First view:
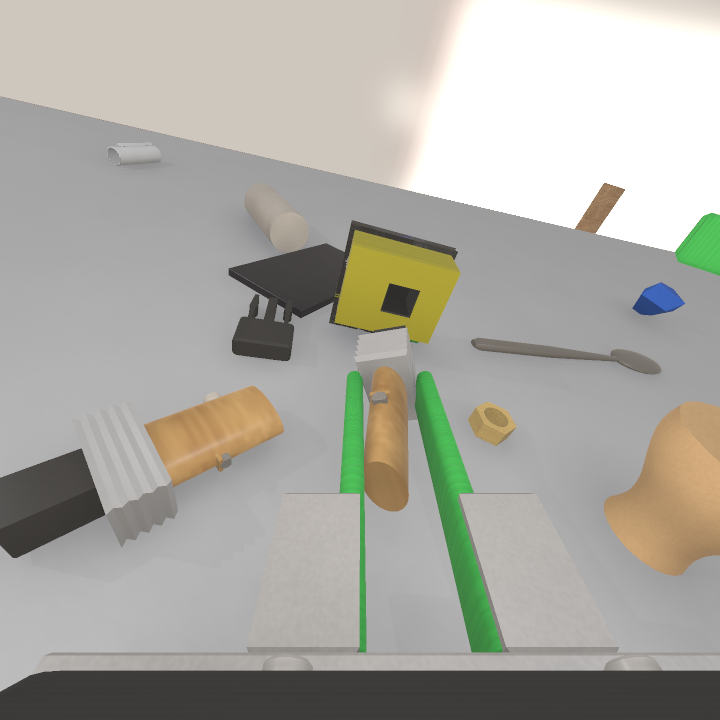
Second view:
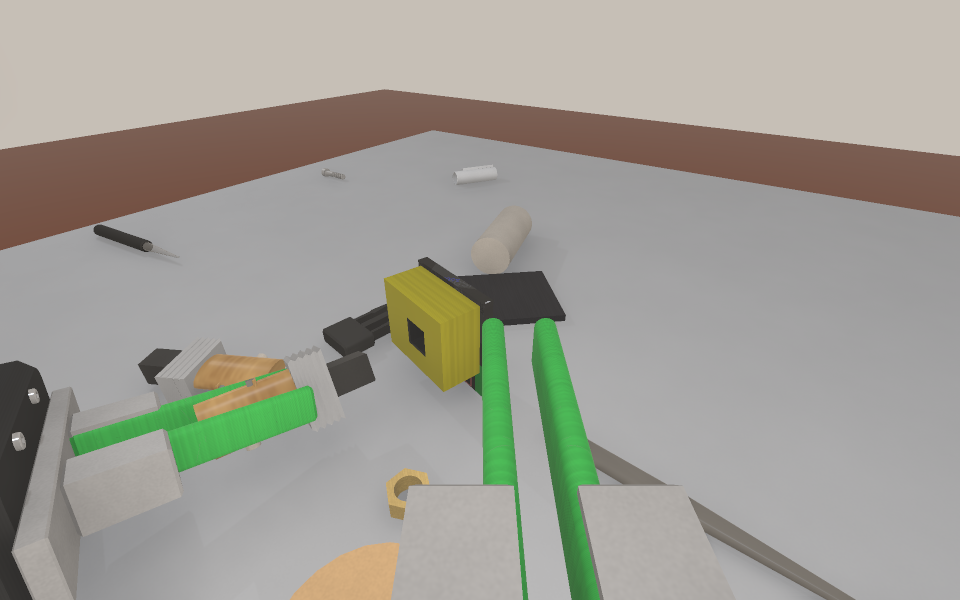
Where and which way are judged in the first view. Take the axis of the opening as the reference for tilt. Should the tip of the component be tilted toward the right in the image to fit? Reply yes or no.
no

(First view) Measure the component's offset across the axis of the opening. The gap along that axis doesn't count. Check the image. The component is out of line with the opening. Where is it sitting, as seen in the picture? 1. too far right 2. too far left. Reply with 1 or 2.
2

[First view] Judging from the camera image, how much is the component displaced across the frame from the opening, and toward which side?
4.9 mm toward the left

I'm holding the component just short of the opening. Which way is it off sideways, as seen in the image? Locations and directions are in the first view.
Left.

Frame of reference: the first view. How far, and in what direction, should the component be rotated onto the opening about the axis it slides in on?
29 degrees clockwise

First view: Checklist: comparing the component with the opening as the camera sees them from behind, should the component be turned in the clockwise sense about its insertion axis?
Yes

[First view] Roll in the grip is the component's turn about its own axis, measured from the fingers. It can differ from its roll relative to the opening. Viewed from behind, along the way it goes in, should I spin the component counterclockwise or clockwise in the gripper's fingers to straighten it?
clockwise

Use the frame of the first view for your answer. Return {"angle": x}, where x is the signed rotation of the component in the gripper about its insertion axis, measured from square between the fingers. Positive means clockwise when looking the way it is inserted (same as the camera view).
{"angle": -15}

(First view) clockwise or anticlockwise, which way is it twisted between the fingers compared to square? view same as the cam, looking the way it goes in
anticlockwise

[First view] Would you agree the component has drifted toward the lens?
No
